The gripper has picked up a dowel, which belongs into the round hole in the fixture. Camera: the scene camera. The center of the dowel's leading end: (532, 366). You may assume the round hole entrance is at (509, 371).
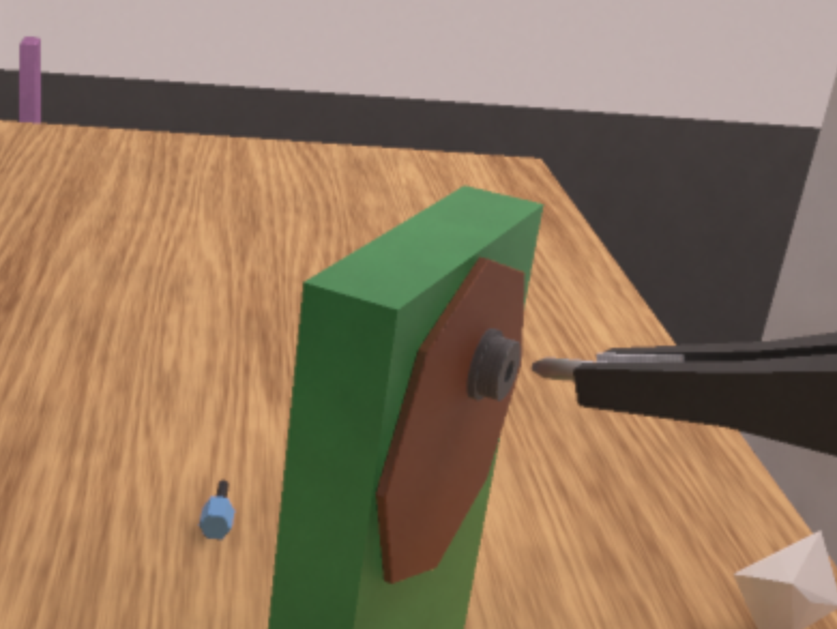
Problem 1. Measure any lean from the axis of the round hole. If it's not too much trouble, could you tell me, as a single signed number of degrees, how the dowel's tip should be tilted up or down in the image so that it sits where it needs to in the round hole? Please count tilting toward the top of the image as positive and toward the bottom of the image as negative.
+11°
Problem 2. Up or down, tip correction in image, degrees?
Up 11°
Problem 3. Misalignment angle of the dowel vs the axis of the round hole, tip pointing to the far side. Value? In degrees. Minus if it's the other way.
4
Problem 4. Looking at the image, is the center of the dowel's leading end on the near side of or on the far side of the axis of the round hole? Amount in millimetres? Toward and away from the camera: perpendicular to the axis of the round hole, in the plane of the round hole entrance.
Hard to tell from this view: somewhere between 7 mm to the near side and 5 mm to the far side. A closer look or another angle would help.
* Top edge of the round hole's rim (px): (512, 360)
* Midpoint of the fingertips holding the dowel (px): (591, 376)
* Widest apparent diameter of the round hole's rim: 24 px
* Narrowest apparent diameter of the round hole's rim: 6 px
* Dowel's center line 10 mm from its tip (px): (561, 369)
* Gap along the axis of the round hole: 8 mm
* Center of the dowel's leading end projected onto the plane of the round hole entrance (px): (511, 360)
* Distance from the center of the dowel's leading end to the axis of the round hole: 4 mm
